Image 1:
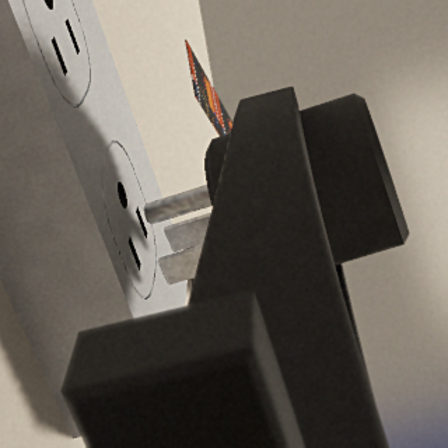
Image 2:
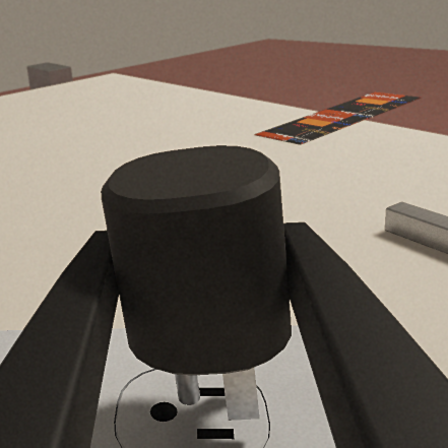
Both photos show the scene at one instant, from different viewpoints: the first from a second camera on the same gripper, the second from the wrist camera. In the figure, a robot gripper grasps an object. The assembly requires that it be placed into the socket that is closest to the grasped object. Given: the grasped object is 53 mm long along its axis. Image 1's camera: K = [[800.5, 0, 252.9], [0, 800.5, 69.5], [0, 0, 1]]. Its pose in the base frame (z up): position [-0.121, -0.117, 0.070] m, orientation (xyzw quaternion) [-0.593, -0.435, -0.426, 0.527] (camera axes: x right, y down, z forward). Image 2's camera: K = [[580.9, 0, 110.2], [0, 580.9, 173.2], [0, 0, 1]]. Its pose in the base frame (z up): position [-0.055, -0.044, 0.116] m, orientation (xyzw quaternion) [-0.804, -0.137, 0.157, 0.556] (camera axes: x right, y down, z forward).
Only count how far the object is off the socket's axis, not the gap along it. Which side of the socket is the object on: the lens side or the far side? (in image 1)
the far side
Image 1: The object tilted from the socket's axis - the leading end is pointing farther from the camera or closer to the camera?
farther
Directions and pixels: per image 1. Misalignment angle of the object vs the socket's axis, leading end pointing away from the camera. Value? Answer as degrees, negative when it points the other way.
+2
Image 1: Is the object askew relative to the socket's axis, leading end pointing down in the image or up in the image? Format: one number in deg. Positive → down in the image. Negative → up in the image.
+3
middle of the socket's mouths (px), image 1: x=131, y=217
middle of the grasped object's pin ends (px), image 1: x=156, y=236
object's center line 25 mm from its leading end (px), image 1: x=263, y=203
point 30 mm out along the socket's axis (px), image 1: x=262, y=184
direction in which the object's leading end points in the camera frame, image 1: [-0.94, 0.31, 0.11]
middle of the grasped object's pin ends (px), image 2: x=216, y=397
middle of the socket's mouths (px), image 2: x=190, y=411
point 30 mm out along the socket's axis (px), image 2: x=182, y=293
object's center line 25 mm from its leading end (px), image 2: x=203, y=298
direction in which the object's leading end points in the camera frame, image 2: [0.17, 0.93, 0.33]
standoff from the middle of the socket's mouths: 4.1 mm
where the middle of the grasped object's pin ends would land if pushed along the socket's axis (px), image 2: x=217, y=412
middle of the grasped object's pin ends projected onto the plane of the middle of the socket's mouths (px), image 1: x=139, y=241
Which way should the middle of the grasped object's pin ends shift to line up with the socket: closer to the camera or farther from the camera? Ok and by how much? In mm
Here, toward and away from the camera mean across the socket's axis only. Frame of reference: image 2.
0.4 mm farther
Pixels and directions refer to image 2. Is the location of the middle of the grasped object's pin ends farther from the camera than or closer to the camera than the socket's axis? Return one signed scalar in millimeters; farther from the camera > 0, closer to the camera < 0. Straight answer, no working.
-0.4
